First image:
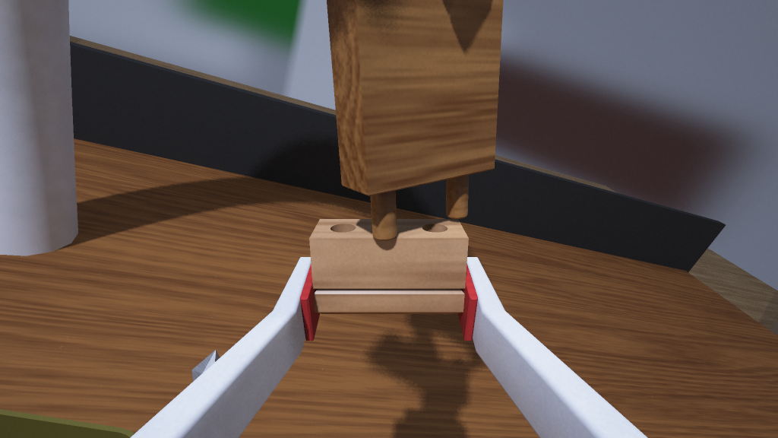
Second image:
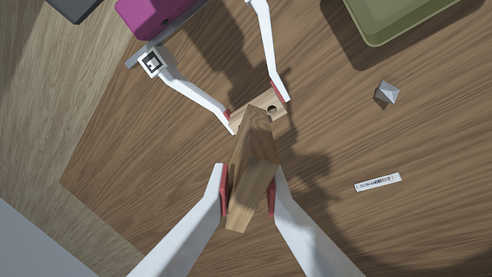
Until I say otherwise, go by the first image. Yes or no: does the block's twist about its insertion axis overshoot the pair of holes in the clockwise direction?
No
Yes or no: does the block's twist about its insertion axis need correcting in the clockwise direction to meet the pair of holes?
Yes
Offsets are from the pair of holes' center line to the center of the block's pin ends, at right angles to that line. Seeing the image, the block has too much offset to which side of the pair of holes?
The right
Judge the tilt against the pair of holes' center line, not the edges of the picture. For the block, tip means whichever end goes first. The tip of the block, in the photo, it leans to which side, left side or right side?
right
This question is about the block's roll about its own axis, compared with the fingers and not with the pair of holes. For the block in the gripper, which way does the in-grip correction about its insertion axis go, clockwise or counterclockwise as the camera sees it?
counterclockwise
